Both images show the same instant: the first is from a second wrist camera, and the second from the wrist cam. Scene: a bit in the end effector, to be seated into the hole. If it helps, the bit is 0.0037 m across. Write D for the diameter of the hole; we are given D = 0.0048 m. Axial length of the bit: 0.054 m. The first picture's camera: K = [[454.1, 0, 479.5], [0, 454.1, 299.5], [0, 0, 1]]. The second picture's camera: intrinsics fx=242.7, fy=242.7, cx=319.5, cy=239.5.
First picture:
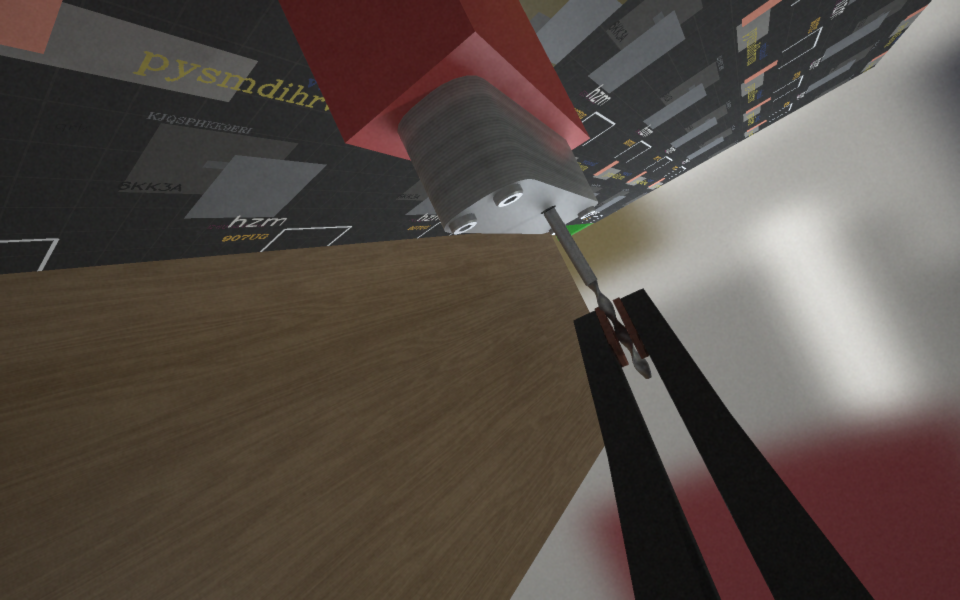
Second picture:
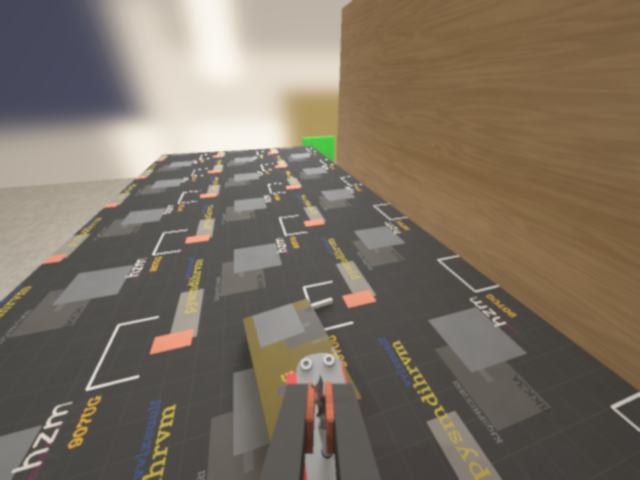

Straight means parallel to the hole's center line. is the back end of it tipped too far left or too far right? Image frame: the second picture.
left

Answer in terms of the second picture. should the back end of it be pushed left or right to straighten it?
right
